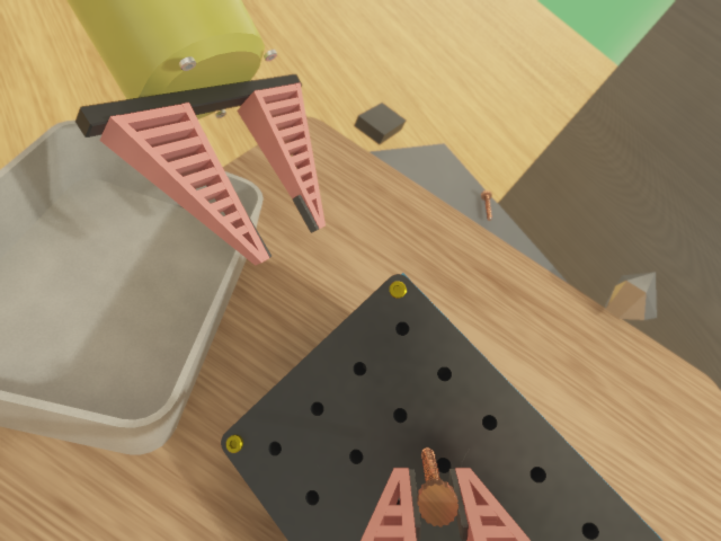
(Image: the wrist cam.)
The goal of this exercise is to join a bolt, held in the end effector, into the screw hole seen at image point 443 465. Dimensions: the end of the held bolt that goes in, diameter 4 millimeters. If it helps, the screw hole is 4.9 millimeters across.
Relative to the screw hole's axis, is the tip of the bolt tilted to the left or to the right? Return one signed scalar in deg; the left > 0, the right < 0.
4

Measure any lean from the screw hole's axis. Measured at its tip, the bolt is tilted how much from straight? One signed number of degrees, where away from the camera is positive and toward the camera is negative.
-4°

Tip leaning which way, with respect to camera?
Toward the camera.

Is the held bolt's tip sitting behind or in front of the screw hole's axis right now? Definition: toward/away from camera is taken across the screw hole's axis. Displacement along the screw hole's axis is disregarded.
In front

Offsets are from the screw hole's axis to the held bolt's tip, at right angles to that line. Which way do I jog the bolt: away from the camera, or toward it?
away

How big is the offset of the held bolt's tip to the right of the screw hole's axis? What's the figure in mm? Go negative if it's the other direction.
-4.9

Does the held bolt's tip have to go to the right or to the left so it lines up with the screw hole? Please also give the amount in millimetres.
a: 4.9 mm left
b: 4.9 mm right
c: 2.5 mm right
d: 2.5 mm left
b

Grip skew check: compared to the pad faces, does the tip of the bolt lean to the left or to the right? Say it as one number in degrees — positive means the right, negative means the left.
3

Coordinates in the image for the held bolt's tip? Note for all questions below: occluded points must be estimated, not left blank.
[427, 454]

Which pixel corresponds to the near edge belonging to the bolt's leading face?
[427, 447]

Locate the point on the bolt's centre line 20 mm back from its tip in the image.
[433, 481]

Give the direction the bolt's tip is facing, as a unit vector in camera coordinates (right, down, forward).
[0.09, 0.09, 0.99]

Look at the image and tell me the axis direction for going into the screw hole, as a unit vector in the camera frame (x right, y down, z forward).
[0.17, 0.15, 0.97]

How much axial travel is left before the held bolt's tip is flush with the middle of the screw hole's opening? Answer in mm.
7.1 mm

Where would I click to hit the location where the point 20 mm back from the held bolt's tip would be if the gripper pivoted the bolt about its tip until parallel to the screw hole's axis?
[427, 476]

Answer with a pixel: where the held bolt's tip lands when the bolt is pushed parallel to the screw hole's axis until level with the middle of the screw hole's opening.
[427, 447]
